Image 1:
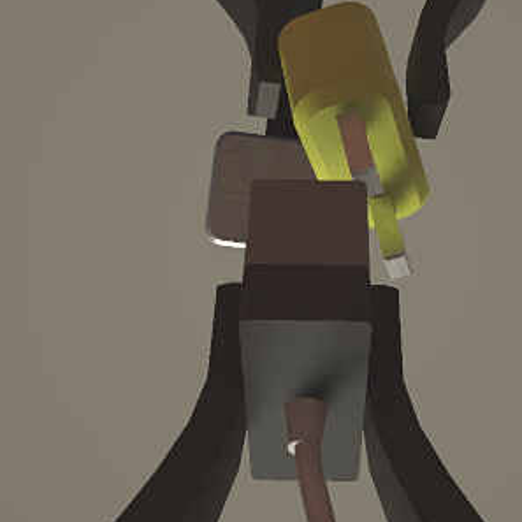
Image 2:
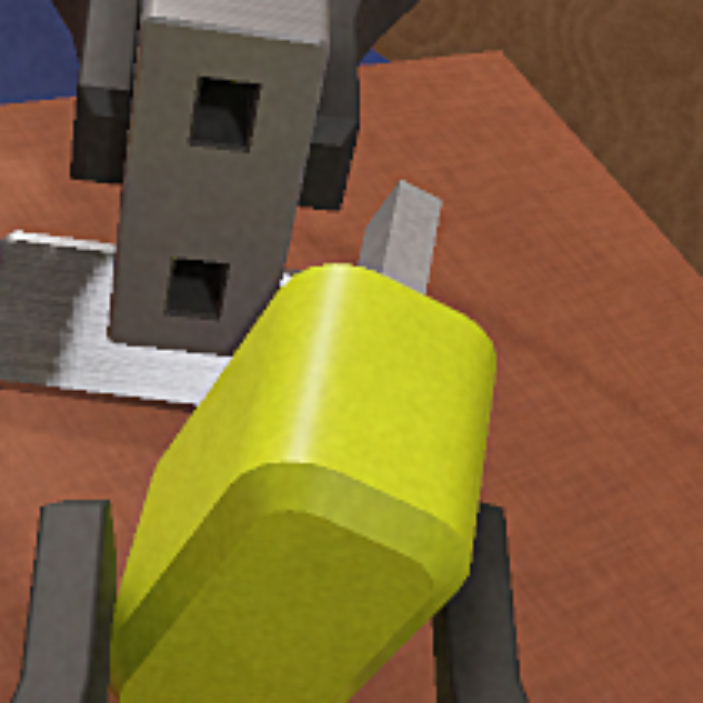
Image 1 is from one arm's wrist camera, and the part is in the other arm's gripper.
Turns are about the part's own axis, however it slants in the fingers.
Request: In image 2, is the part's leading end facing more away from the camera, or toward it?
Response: away
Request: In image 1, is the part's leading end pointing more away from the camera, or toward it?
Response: toward
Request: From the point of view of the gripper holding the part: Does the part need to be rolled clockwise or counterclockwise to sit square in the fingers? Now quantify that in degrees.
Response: counterclockwise, 26°
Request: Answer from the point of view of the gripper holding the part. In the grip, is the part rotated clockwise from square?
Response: yes
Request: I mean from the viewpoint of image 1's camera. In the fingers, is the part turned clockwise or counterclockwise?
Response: counterclockwise
